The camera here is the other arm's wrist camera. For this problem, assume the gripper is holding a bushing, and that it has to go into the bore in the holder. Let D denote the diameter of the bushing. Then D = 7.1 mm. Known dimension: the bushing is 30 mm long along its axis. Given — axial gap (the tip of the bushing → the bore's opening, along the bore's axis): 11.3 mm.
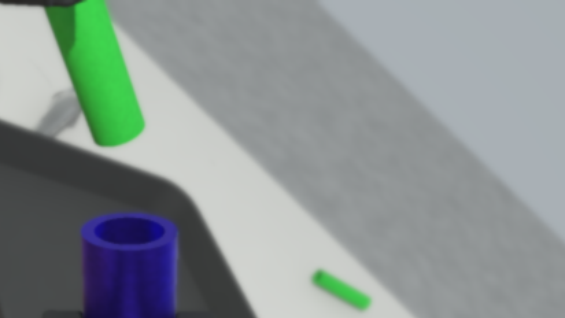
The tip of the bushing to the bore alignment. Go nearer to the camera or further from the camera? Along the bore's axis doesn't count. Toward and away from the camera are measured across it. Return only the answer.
nearer

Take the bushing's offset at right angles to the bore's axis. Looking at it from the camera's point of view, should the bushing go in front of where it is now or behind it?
front

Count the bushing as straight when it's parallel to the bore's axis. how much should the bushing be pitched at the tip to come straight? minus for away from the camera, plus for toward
+13°

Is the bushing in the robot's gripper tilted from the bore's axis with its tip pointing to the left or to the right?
right

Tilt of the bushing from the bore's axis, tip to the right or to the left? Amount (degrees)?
right, 17°

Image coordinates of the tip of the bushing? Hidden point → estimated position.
(119, 131)

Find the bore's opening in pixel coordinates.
(129, 230)

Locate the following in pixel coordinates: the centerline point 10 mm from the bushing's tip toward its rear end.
(94, 61)

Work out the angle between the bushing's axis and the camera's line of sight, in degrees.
62°

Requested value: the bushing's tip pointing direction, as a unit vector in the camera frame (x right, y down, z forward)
[0.29, 0.69, 0.67]

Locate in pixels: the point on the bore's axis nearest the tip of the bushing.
(129, 145)

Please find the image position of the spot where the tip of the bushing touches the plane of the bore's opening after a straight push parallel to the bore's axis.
(119, 214)

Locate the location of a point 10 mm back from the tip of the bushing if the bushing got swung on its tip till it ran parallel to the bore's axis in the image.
(118, 51)
